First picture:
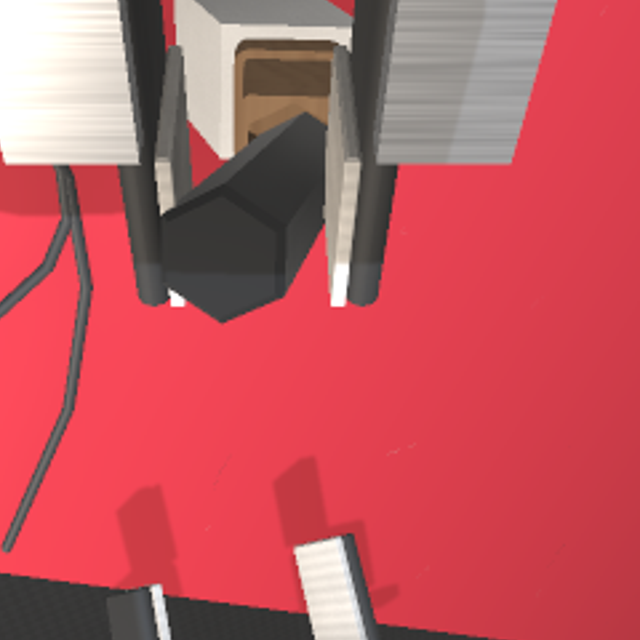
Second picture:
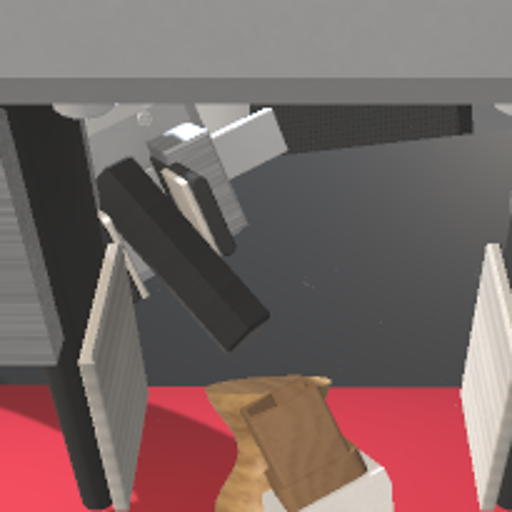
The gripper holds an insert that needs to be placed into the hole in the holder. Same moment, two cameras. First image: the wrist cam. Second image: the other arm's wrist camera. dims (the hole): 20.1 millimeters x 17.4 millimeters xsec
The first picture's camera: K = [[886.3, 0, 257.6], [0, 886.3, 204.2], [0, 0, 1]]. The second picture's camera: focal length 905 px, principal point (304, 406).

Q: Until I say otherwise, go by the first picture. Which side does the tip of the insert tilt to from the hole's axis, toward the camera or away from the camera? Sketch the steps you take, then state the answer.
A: Tip at (304, 159)
50 mm back along its center line: (236, 239)
If it were straight, that would be at (321, 336)
The difference has a component of 89.3 px toward the camera
At about 6.27 px/mm, that's 89.3 / 6.27 = 14.2 mm
Its tail end leans asin(14.2 / 50) = 16° that way, so its tip points away from the camera
So: away

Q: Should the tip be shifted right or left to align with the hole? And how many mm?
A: 2.3 mm left

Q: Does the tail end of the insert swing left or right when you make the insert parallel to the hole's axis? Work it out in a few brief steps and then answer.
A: Tip at (304, 159)
50 mm back along its center line: (236, 239)
If it were straight, that would be at (321, 336)
The difference has a component of 75.3 px left
At about 7.72 px/mm, that's 75.3 / 7.72 = 9.8 mm
Its tail end leans asin(9.8 / 50) = 11° that way, so its tip points right
So: right

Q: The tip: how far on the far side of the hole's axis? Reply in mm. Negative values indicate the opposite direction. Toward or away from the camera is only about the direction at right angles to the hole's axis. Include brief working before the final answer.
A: The first picture: tip at (304, 159), hole at (291, 148)
The second picture: tip at (250, 337), hole at (277, 397)
Let g be the gap along the axis, d the offset away from the first picture's camera, and s the offset to the right in the first picture
s ≈ 2.3 mm
In the first picture it looks 2.1 mm out along the axis: 0.46 g + 0.89 d - 0.01 s = 2.1
In the second picture it looks 17.8 mm out along the axis: 0.98 g - 0.19 d + 0.04 s = 17.8
Solving: g = 16.8 mm, d = -6.3 mm
So: -6.3
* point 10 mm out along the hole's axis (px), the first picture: (292, 172)
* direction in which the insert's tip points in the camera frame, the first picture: [0.22, -0.25, 0.94]
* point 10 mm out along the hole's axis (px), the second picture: (260, 364)
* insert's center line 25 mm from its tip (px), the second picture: (189, 267)
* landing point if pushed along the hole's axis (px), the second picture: (278, 392)
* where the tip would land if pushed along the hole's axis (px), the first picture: (300, 119)
